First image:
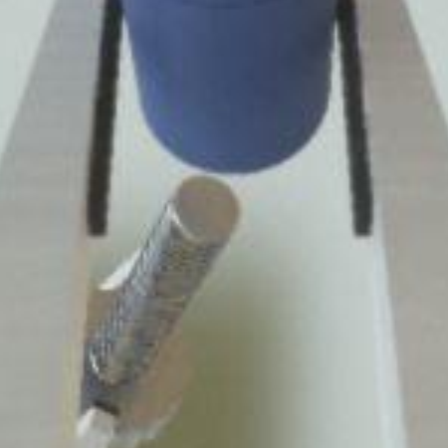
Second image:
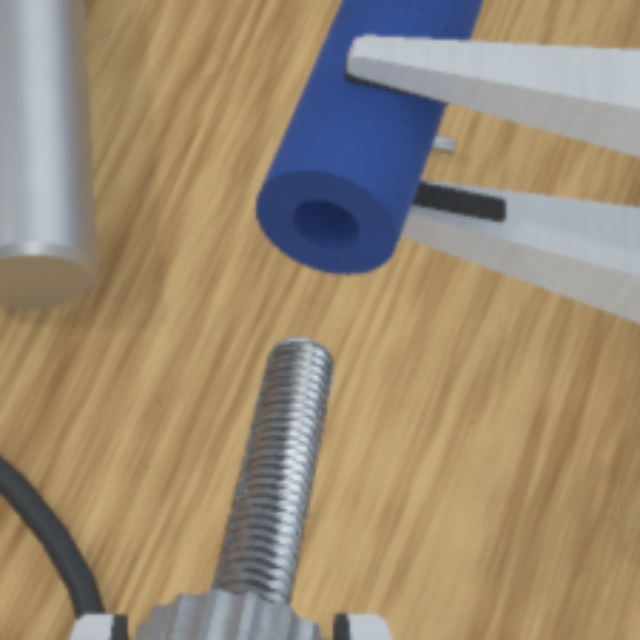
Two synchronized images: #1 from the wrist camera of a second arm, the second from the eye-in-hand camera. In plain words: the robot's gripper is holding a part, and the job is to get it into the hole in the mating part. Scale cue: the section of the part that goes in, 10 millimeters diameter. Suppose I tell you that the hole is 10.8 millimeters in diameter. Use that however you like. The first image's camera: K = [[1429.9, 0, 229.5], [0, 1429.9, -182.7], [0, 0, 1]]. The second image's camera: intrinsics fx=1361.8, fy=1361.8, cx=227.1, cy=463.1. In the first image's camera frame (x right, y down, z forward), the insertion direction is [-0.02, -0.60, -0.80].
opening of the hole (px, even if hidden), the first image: [234, 83]
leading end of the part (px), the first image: [206, 206]
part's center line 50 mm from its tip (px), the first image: [125, 347]
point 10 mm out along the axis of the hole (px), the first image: [236, 120]
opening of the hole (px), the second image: [325, 224]
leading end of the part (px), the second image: [301, 362]
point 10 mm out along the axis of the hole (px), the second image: [306, 272]
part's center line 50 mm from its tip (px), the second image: [243, 630]
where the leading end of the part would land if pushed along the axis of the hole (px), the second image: [356, 217]
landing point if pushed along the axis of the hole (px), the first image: [197, 114]

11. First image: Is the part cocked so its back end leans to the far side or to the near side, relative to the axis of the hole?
near side

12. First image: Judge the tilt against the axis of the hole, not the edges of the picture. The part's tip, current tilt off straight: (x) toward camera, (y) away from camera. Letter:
y

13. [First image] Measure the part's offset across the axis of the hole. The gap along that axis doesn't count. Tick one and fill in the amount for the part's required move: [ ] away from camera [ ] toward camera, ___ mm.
Away from camera, 4 mm

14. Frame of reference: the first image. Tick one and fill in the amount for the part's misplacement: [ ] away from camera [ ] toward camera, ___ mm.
Toward camera, 4 mm
